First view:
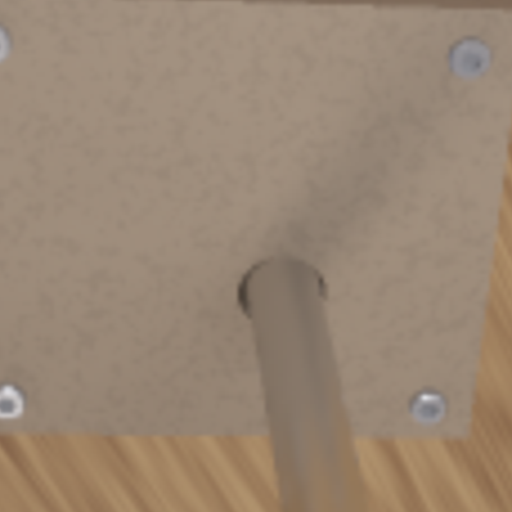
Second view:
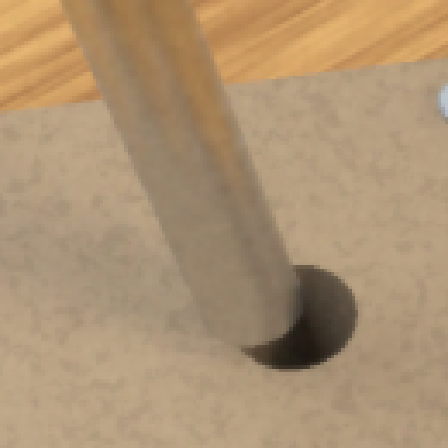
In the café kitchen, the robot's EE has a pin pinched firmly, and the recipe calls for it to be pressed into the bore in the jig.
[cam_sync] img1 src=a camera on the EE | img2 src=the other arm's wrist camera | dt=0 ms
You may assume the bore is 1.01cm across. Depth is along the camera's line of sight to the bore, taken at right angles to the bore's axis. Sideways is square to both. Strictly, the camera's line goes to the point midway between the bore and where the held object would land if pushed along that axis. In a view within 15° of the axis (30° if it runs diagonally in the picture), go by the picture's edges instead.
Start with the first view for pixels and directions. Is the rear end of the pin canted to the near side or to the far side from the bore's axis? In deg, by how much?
0°
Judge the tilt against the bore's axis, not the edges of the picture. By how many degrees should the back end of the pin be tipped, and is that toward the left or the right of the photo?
5°, toward the left.
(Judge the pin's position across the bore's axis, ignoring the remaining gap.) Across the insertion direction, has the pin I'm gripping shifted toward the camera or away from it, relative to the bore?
It has shifted toward the camera.
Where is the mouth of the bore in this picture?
[281, 293]
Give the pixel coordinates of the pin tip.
[282, 282]
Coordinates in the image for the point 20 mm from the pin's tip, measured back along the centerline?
[304, 398]
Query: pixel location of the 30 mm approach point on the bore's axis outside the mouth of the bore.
[288, 479]
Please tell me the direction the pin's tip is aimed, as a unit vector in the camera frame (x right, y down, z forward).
[-0.15, -0.49, 0.86]
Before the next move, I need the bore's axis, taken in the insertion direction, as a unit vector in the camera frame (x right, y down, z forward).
[-0.06, -0.50, 0.87]
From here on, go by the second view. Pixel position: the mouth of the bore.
[294, 317]
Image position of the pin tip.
[255, 311]
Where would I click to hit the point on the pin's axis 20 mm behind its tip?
[179, 129]
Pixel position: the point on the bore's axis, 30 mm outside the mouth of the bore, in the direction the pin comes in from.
[189, 62]
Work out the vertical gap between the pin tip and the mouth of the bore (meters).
0.0016 m
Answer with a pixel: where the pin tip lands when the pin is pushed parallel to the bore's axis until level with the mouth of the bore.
[260, 323]
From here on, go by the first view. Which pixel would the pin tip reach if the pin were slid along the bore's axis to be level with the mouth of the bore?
[281, 274]
